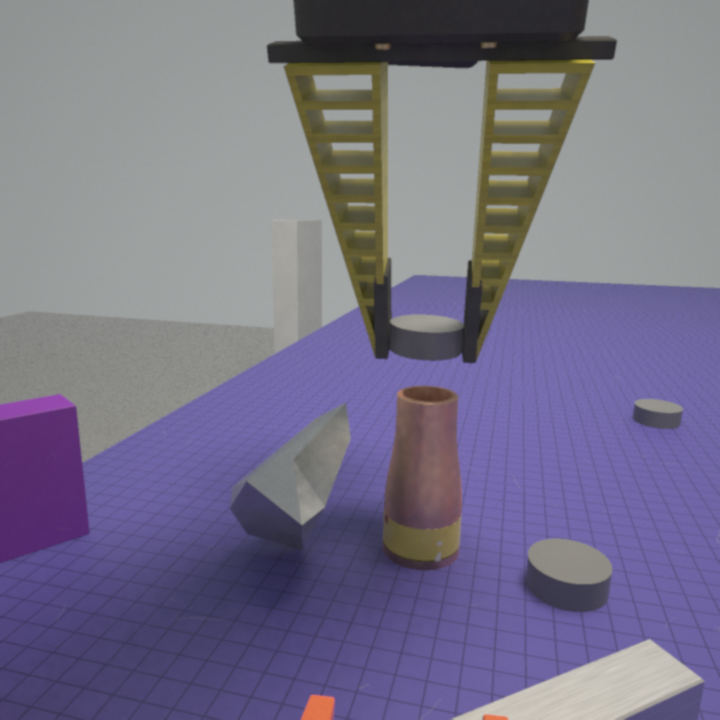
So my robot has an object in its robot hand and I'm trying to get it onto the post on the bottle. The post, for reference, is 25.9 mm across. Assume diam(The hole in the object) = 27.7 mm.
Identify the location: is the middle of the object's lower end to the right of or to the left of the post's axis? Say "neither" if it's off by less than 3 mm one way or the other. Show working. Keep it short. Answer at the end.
Lower end at [425, 350], post at [427, 393]
Gap along the axis ≈ 14.8 mm
Pushed straight on, it lands at [423, 382]
Its miss has a component of 4.2 px to the left
Scale that way ≈ 2.3 px/mm
Offset = 4.2 / 2.3 = 1.8 mm
Answer: neither
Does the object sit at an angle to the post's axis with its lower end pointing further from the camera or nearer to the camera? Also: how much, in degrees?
further, 3°
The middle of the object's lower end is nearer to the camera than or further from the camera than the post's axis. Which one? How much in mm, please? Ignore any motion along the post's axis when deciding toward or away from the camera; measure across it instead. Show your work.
Lower end at [425, 350], post at [427, 393]
Gap along the axis ≈ 14.8 mm
Pushed straight on, it lands at [423, 382]
Its miss has a component of 11.6 px further from the camera
Scale that way ≈ 0.65 px/mm
Offset = 11.6 / 0.65 = 17.8 mm
Answer: further, 17.8 mm
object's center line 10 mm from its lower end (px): [426, 328]
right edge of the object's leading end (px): [461, 352]
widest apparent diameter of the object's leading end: 73 px
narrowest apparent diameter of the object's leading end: 20 px
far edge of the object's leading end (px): [425, 340]
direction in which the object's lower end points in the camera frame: [-0.04, 0.95, 0.30]
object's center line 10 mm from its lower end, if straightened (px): [426, 327]
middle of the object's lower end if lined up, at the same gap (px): [429, 359]
